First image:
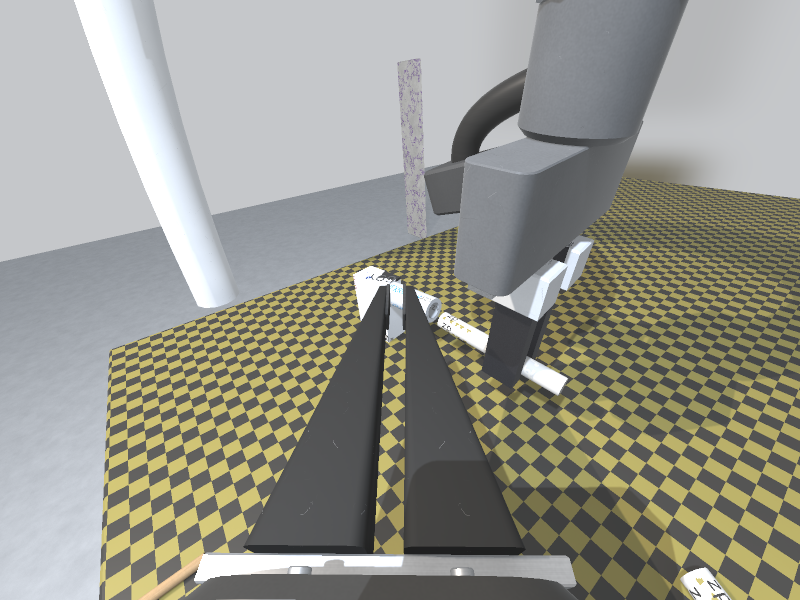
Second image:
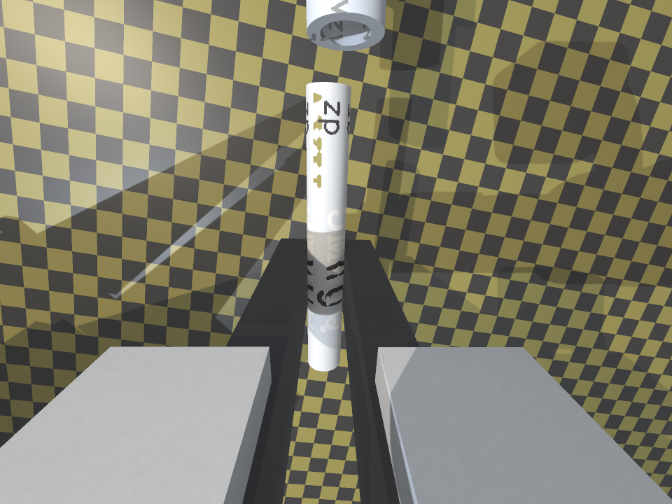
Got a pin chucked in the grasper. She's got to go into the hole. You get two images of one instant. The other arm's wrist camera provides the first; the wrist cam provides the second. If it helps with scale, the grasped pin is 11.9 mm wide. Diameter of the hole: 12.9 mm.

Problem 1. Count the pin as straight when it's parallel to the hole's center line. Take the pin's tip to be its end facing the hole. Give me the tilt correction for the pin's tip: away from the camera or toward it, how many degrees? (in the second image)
Away from the camera, 6°
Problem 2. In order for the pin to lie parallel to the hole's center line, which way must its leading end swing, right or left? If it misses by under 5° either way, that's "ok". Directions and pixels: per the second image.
ok
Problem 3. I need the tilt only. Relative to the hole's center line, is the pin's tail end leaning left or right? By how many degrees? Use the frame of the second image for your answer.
1° left
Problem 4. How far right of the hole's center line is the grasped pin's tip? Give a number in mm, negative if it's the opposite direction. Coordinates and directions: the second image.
-4
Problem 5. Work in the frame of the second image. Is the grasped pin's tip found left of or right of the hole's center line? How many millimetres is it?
4 mm left
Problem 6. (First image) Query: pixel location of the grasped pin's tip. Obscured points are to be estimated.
[442, 319]
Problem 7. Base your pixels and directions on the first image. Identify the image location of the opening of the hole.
[433, 310]
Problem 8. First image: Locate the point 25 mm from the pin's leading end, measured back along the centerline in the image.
[471, 335]
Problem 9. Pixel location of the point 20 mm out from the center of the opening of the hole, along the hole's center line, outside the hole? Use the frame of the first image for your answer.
[455, 319]
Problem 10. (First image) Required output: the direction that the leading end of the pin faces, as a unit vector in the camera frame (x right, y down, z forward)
[-0.73, -0.42, 0.55]
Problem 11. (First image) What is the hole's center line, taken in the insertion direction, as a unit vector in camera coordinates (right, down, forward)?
[-0.74, -0.32, 0.60]
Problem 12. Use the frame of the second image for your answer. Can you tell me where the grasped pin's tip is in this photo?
[328, 86]
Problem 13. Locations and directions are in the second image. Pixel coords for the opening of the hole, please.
[345, 34]
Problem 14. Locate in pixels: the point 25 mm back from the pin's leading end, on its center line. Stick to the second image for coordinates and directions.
[327, 183]
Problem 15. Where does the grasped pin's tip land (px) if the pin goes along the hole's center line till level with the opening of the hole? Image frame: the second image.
[328, 35]
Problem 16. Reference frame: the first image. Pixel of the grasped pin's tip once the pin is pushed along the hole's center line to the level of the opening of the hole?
[430, 313]
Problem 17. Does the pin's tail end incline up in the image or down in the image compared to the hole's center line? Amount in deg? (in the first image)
5° down
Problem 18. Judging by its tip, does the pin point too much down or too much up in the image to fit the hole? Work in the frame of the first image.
up
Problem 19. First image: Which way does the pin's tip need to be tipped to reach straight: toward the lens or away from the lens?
Away from the lens, by 3°.
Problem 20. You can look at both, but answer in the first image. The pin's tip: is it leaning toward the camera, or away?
toward
